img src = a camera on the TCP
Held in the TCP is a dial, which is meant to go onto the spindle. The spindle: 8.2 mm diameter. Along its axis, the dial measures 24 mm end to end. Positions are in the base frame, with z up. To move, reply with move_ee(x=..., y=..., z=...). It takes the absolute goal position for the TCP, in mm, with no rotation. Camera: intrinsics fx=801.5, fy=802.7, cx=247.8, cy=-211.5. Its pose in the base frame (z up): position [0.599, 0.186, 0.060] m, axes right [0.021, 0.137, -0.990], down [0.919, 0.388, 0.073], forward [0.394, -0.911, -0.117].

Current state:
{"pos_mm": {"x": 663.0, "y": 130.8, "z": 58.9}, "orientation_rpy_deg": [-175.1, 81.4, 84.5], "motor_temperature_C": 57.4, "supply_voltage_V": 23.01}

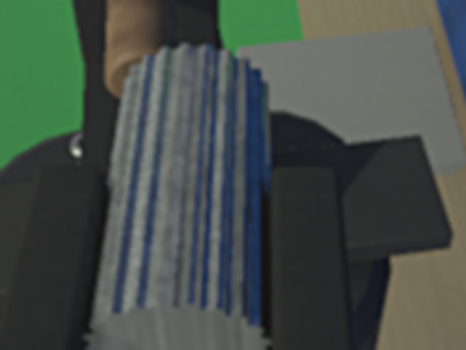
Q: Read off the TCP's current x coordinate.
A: 663.0

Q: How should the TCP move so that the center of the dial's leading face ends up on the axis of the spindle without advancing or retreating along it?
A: move_ee(x=663.8, y=130.6, z=64.6)
